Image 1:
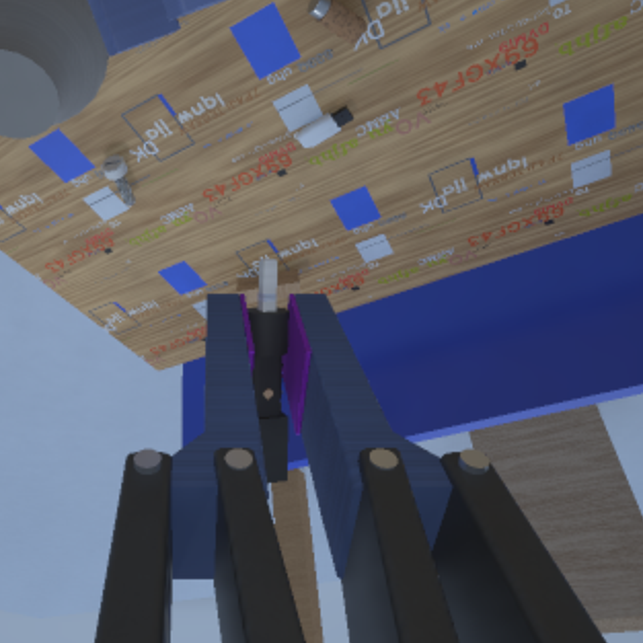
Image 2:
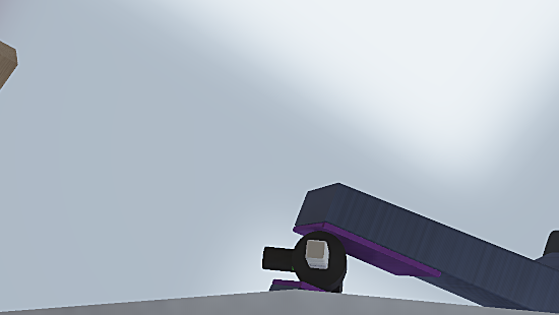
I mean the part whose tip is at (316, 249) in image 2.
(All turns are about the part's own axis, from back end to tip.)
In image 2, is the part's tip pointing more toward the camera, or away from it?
toward
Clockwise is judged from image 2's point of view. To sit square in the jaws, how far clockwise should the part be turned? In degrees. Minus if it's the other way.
15
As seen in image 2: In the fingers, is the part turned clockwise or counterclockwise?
counterclockwise
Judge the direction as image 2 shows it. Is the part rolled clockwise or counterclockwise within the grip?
counterclockwise
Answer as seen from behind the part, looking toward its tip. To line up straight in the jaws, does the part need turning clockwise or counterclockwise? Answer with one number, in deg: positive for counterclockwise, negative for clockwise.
15
